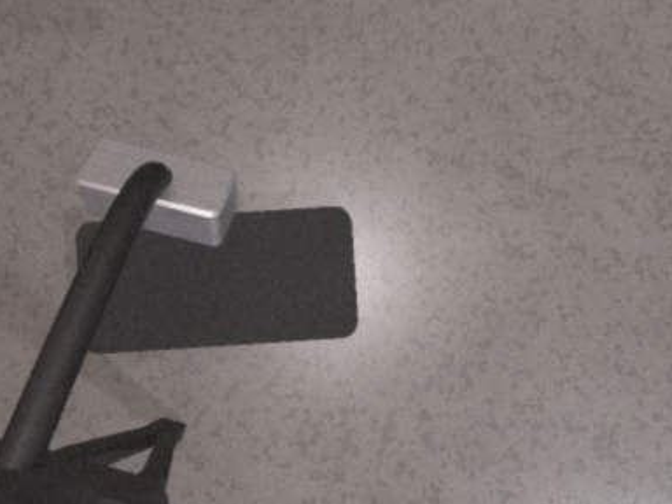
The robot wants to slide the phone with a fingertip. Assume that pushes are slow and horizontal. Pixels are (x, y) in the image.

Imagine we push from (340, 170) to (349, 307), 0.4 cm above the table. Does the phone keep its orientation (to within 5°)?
No
